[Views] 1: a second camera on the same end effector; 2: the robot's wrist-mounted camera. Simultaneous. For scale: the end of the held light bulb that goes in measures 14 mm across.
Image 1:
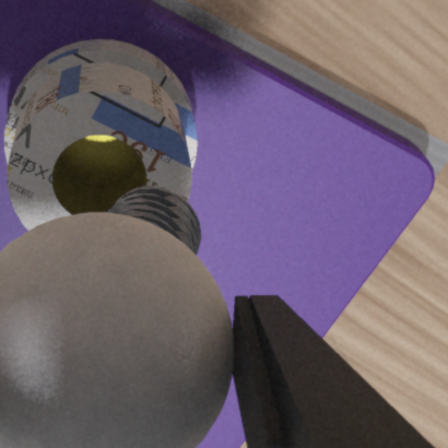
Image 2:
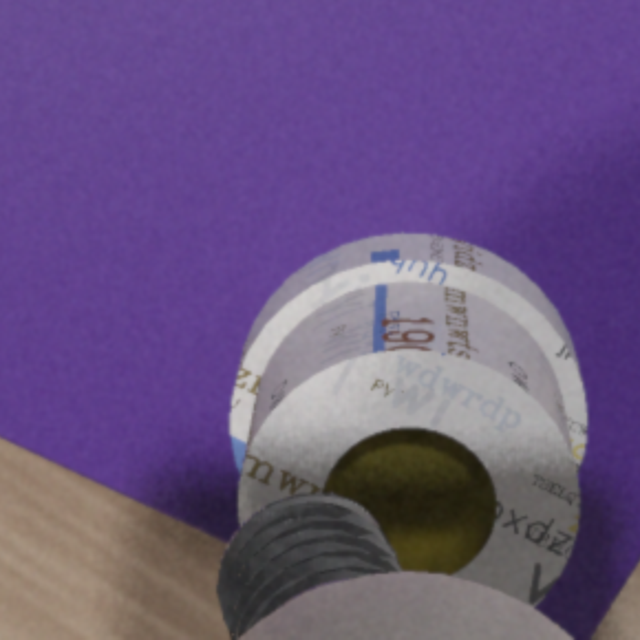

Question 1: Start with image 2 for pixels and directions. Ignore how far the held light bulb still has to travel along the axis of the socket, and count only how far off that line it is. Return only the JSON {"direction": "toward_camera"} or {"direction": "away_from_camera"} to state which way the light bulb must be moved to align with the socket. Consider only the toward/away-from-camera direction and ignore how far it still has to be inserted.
{"direction": "away_from_camera"}

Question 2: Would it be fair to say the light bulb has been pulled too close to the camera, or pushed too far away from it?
pulled

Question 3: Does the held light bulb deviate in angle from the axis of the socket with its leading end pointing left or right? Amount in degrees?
Left, 14°

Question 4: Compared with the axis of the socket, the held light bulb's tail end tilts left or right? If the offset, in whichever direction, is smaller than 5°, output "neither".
Right
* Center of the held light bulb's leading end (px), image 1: (155, 227)
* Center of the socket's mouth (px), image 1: (99, 180)
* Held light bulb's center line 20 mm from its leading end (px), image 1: (121, 296)
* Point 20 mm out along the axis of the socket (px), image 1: (97, 238)
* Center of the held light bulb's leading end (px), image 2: (303, 569)
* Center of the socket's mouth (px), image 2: (409, 507)
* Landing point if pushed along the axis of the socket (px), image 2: (312, 488)
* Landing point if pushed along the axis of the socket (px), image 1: (151, 191)

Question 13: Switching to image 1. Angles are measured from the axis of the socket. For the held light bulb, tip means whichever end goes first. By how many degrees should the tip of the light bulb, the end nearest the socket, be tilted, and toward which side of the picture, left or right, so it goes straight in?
14° to the left

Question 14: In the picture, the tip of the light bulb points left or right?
right
